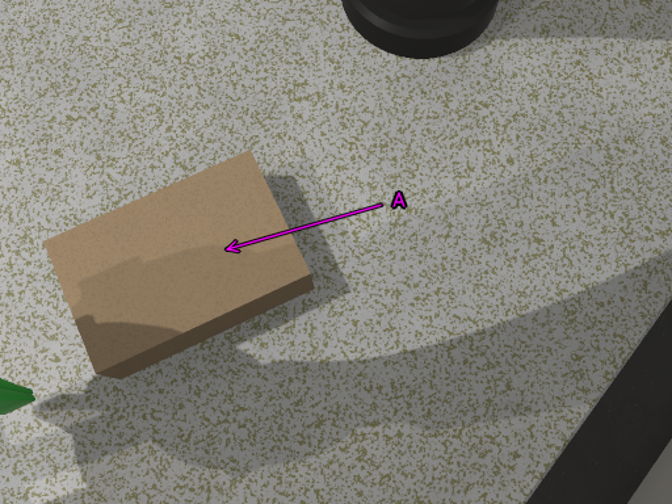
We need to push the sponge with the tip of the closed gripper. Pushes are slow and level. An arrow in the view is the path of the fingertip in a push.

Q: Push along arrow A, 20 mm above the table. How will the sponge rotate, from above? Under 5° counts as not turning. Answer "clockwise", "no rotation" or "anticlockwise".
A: no rotation
